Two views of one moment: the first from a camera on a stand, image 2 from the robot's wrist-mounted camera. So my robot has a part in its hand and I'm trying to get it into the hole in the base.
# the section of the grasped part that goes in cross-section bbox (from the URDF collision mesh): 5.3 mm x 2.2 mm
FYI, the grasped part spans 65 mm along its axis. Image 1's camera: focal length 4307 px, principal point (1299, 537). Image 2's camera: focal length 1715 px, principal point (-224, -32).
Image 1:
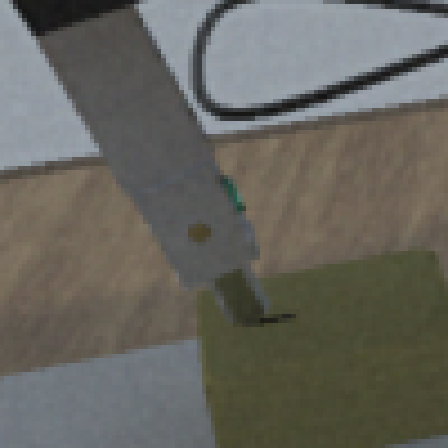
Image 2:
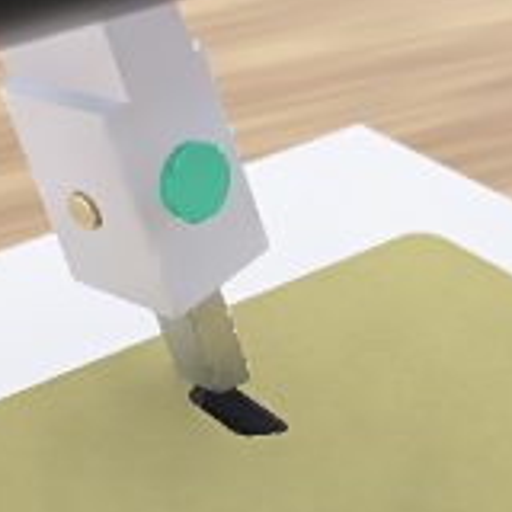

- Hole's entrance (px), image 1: (271, 319)
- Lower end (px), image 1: (250, 315)
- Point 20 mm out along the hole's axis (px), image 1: (234, 151)
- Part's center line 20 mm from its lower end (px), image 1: (172, 176)
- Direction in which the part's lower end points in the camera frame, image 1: [0.30, 0.76, 0.58]
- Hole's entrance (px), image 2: (232, 407)
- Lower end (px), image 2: (209, 375)
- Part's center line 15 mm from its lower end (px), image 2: (133, 162)
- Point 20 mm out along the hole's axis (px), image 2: (271, 104)
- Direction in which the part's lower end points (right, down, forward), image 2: [0.37, 0.88, 0.29]
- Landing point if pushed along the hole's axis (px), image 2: (208, 387)
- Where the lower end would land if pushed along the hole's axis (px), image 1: (252, 322)
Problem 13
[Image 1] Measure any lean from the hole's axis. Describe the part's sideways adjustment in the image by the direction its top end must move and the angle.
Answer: Right, 15°
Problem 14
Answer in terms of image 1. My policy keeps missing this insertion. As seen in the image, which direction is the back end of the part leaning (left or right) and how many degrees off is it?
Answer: Left, 15 degrees
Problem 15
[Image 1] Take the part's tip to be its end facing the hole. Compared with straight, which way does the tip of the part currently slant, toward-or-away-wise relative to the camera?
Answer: Away from the camera
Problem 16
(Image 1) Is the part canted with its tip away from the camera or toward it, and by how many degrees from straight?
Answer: Tip away from the camera, 17°
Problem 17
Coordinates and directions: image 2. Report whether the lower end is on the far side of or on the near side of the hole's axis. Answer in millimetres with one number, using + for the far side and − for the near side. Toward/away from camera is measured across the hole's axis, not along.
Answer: +2
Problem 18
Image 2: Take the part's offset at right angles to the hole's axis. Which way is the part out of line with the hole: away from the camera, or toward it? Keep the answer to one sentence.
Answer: It is out of line away from the camera.
